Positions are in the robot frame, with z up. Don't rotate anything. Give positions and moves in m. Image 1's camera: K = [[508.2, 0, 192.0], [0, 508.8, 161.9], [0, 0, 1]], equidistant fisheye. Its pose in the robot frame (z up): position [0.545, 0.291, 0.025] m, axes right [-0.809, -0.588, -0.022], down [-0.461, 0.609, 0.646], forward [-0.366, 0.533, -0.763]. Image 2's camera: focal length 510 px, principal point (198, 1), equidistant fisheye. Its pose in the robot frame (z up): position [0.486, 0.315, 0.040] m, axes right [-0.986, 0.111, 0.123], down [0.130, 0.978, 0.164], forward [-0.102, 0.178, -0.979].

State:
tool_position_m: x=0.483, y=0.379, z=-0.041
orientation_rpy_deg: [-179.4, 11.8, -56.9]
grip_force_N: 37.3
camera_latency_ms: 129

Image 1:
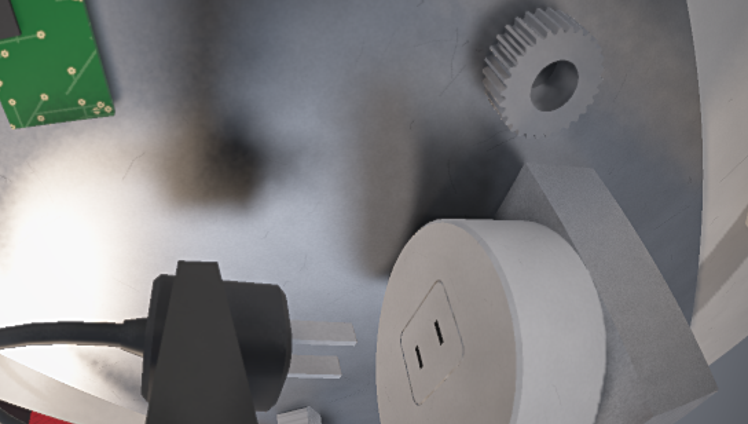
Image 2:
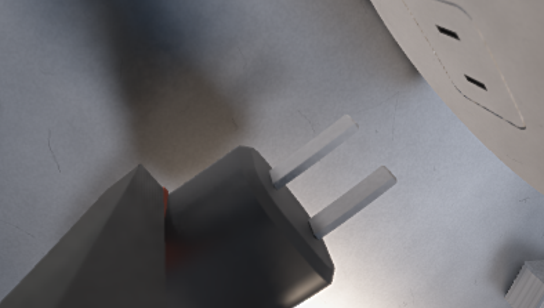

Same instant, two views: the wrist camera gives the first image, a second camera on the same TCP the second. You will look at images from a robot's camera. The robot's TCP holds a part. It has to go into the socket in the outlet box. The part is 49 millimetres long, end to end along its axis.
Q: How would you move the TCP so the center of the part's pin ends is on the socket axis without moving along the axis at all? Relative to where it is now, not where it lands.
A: x=0.001, y=-0.001, z=0.000

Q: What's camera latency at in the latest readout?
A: 129 ms
